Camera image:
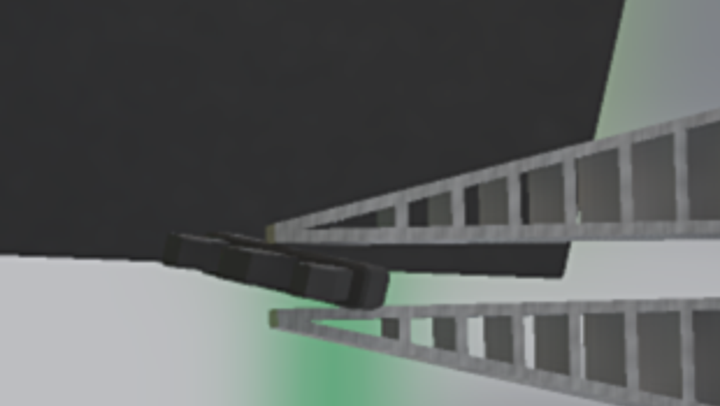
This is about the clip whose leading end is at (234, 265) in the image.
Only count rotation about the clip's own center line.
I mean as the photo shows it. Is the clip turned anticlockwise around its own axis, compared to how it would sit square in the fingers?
No
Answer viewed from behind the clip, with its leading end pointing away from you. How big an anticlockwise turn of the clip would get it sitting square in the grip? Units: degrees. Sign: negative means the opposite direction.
-15
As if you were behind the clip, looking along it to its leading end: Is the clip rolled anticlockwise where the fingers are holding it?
Yes
